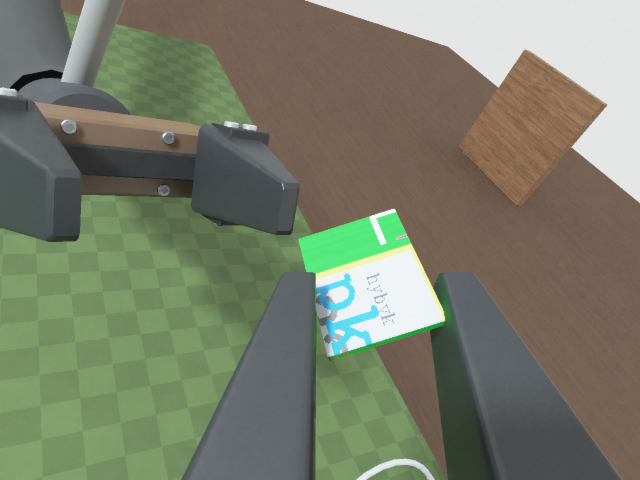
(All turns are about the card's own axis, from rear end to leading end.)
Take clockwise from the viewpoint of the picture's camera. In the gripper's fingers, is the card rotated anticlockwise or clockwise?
anticlockwise
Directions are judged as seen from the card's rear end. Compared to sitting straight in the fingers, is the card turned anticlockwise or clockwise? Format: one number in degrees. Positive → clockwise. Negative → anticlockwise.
-13
